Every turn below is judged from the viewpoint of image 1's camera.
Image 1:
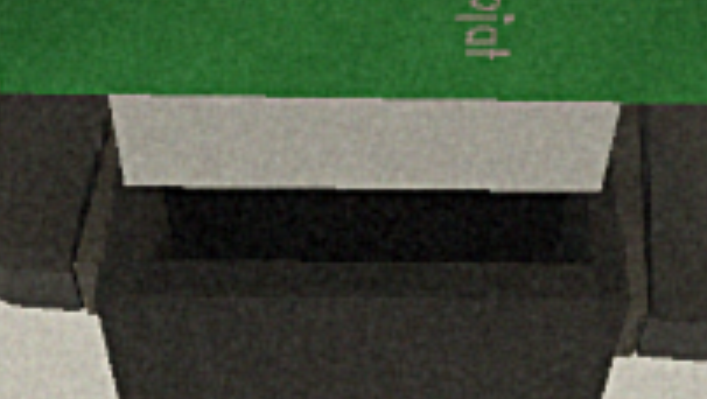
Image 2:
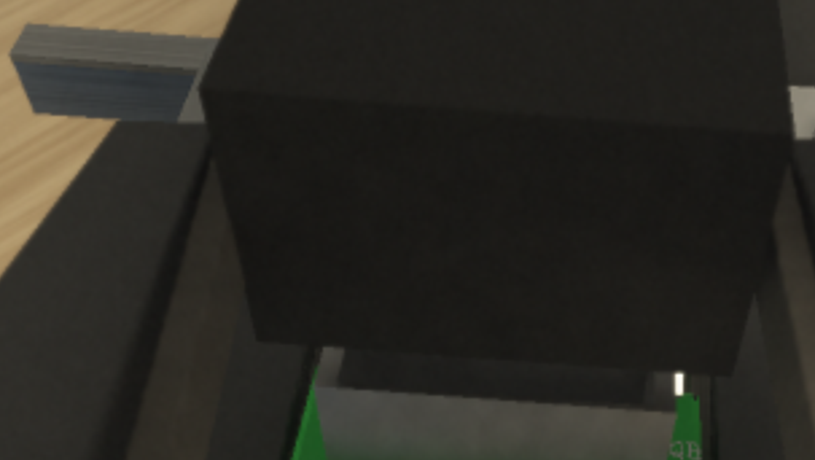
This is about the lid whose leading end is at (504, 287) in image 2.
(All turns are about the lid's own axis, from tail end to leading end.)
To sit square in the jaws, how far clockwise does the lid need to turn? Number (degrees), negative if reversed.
5

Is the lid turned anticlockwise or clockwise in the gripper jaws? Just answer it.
Anticlockwise
